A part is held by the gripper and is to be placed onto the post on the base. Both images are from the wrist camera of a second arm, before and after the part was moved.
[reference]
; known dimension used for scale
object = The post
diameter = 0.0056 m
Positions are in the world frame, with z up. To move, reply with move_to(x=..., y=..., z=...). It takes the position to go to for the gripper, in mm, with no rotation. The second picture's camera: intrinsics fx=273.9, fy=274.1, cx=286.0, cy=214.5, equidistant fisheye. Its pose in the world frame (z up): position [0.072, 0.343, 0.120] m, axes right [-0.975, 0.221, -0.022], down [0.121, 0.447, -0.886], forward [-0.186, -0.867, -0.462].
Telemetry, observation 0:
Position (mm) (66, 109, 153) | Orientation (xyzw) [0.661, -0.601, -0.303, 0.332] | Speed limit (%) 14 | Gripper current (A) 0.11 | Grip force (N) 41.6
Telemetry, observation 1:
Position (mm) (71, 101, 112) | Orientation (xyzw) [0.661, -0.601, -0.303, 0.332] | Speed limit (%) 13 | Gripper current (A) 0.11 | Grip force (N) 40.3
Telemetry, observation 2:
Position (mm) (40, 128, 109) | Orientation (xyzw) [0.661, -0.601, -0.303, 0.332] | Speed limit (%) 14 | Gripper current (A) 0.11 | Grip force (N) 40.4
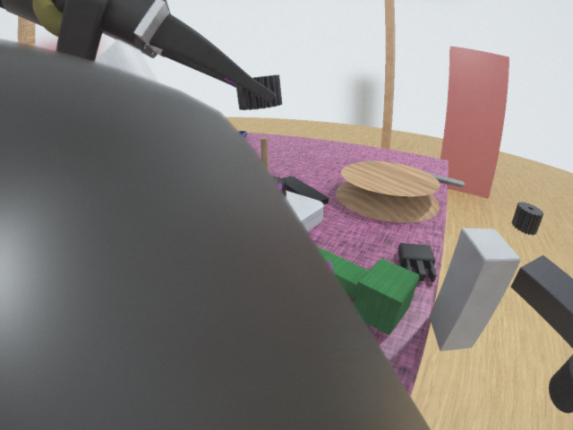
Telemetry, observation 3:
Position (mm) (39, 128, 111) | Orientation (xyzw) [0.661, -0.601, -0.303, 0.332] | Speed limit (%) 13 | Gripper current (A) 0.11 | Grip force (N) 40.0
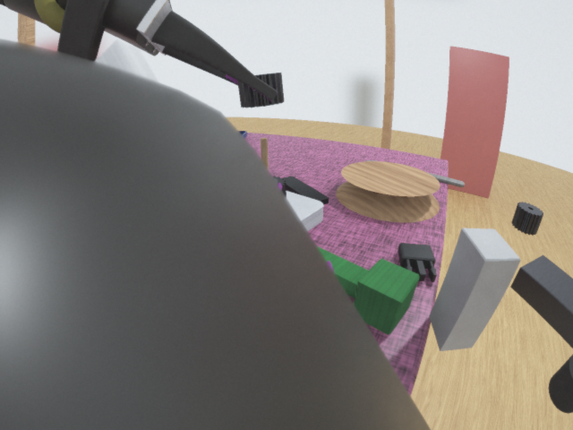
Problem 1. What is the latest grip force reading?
40.0 N

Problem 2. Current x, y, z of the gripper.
(39, 128, 111)

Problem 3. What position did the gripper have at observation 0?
(66, 109, 153)

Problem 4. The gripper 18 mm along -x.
move_to(x=21, y=128, z=111)
